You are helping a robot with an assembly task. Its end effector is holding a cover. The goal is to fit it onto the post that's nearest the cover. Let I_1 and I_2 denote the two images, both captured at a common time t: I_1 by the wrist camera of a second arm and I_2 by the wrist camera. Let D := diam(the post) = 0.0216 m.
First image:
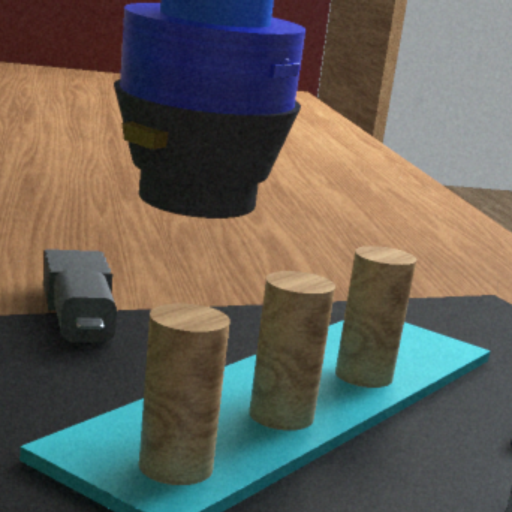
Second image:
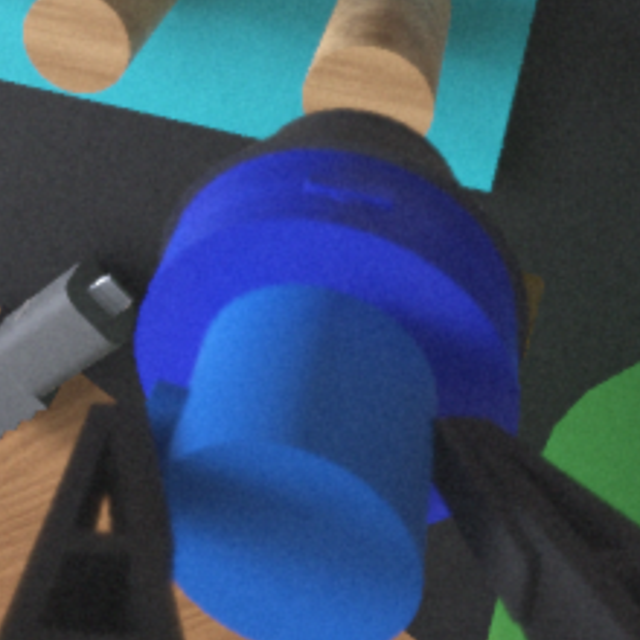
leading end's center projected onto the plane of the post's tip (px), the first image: (186, 318)
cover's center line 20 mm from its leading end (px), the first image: (205, 119)
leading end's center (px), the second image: (352, 198)
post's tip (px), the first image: (190, 316)
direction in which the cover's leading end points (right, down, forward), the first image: [-0.12, 0.87, 0.48]
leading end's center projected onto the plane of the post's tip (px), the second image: (378, 104)
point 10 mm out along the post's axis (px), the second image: (358, 130)
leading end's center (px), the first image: (197, 200)
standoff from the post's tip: 31.9 mm
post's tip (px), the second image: (366, 103)
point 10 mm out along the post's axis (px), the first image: (193, 281)

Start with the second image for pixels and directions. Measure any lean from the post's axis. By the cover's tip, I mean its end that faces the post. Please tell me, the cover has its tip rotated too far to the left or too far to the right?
Too far to the left.

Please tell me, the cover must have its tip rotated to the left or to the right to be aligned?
To the right.

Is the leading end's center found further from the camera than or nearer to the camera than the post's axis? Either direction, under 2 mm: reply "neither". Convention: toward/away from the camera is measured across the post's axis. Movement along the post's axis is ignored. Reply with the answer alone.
neither

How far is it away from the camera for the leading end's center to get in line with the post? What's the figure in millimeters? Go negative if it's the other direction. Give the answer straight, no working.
0.5
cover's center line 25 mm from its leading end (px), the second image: (332, 293)

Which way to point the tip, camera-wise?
Toward the camera.

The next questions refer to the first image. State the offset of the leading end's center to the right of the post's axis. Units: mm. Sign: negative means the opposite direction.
-0.9

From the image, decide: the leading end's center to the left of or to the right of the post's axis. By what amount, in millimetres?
0.9 mm left
